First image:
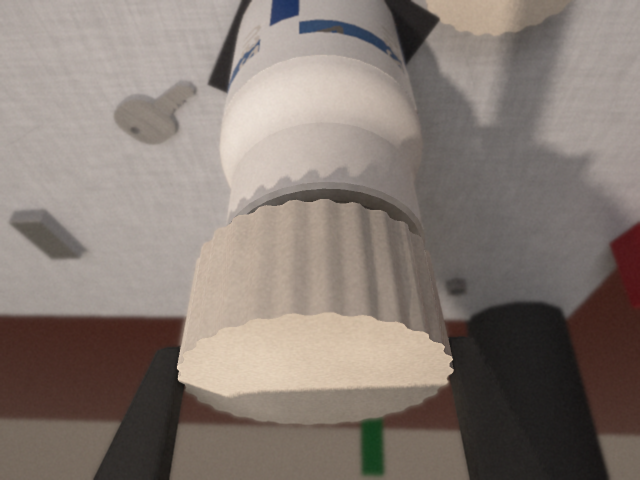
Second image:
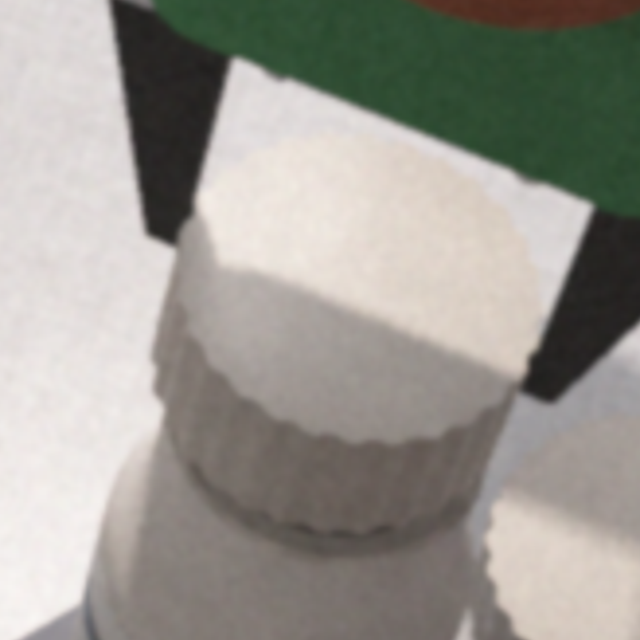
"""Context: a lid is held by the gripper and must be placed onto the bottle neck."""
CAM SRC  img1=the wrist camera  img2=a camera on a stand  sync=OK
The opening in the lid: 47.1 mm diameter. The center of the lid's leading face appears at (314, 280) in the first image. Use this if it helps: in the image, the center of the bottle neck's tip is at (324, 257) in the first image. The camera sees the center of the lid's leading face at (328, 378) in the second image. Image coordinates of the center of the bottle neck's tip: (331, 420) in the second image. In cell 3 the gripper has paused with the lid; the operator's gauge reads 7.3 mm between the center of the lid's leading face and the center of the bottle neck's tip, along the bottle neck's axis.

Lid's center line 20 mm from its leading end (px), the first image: (315, 366)
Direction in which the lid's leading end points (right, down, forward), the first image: [-0.02, -0.77, 0.63]
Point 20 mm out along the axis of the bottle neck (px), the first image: (326, 335)
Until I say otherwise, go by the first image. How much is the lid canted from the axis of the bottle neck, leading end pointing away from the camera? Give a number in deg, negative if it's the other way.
0
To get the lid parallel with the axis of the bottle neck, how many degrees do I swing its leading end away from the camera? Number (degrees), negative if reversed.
0
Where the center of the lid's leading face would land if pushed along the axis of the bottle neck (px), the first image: (313, 253)
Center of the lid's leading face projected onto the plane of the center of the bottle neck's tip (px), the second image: (319, 405)
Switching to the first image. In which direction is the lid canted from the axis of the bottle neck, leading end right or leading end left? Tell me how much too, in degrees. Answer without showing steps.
0°
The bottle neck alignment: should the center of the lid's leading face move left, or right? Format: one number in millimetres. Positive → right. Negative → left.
2.4
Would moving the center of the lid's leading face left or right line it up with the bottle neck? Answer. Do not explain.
Right
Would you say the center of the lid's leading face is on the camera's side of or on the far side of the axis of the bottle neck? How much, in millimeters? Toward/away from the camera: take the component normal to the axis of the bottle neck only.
Camera's side, 1.5 mm
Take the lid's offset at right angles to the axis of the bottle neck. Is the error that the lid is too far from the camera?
No
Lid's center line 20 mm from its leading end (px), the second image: (355, 297)
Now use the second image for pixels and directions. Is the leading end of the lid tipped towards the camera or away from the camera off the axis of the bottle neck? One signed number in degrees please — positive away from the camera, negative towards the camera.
0
